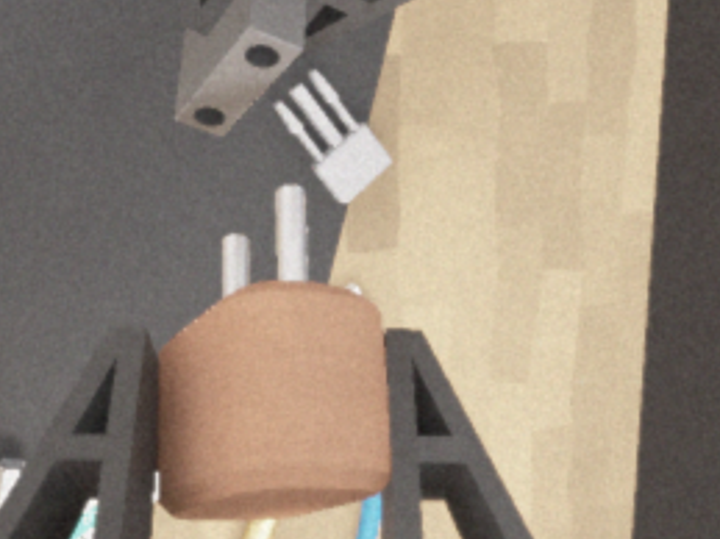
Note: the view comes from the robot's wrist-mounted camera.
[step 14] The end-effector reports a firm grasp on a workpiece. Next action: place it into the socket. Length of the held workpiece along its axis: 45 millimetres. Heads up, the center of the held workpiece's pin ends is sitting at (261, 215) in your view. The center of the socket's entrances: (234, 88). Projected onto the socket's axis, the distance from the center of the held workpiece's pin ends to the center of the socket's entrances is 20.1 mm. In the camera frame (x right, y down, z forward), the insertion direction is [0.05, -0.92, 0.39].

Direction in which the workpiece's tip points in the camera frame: [-0.04, -0.94, 0.34]
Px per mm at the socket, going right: 6.3
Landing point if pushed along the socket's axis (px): (269, 107)
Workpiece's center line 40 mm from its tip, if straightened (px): (242, 469)
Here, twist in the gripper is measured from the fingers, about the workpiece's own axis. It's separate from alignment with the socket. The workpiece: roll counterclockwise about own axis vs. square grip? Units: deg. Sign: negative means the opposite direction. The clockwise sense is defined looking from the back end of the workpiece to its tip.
-29
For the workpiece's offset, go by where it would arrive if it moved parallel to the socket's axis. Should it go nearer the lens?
Yes
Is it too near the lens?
No
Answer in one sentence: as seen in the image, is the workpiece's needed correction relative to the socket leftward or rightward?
Its needed correction is leftward.
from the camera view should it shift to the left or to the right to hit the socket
to the left
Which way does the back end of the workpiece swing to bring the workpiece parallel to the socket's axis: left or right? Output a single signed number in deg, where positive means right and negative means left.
-5
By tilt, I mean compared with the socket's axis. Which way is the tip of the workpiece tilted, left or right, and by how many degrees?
Left, 5 degrees
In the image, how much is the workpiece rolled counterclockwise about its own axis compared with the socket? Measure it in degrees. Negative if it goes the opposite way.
+1
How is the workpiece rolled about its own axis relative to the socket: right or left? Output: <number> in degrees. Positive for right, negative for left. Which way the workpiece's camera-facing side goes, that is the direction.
-1
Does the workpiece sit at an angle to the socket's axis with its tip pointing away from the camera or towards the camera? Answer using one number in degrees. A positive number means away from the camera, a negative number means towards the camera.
-3
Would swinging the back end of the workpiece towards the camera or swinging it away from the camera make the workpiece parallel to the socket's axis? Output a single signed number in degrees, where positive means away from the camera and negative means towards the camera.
-3
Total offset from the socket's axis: 7.2 mm
